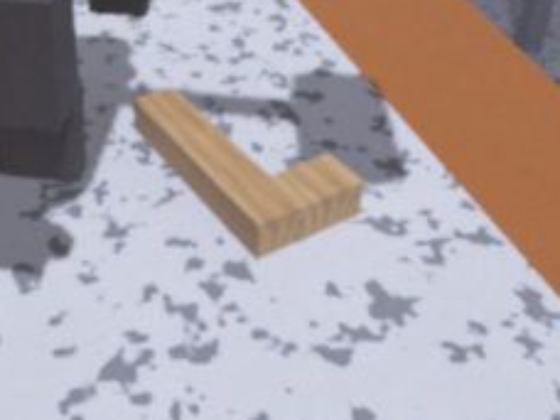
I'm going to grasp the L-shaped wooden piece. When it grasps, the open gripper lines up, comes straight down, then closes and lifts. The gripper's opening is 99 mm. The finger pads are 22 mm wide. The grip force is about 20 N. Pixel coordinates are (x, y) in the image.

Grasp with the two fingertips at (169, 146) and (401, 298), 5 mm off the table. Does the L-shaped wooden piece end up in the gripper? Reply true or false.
false
